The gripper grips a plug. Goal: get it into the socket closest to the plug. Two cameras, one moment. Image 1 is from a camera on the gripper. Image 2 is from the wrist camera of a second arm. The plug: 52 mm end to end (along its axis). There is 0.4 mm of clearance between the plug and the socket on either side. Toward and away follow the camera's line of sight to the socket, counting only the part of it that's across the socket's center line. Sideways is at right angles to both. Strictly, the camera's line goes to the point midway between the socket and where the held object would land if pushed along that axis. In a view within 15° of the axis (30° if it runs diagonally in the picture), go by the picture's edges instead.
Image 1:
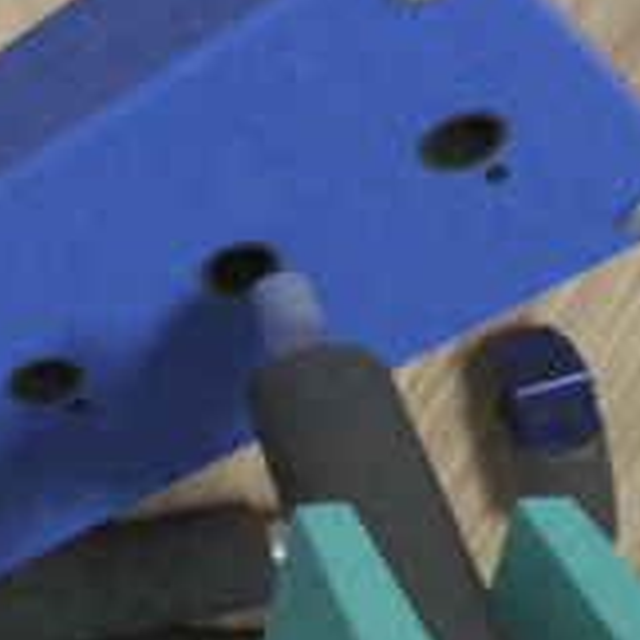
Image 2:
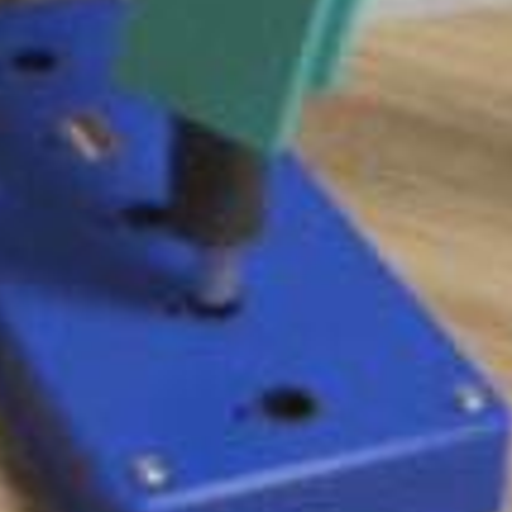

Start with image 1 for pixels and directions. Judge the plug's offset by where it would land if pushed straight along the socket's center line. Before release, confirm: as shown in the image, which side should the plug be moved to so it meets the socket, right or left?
Left

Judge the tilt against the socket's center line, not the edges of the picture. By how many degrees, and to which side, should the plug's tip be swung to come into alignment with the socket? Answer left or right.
2 degrees, left

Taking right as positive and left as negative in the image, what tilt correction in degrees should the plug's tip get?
-2°

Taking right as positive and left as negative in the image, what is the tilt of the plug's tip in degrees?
2°
